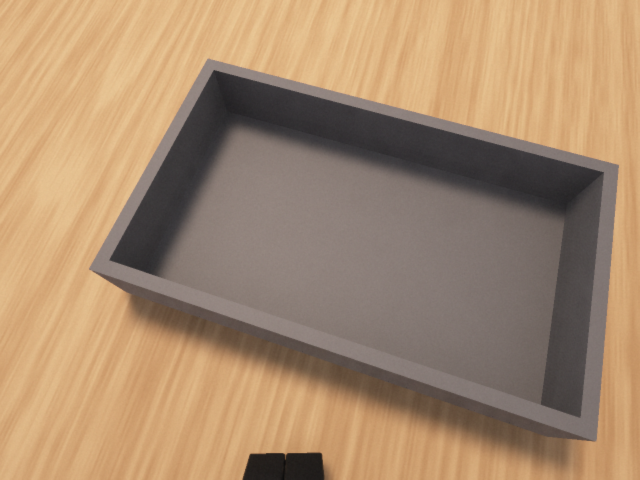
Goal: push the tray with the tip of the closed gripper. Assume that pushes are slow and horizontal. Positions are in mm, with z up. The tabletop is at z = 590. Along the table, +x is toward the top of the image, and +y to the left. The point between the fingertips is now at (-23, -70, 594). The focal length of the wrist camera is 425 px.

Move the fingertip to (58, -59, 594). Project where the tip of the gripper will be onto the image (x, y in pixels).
(261, 203)

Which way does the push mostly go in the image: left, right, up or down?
up

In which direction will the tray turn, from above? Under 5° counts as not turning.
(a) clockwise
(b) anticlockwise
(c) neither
a
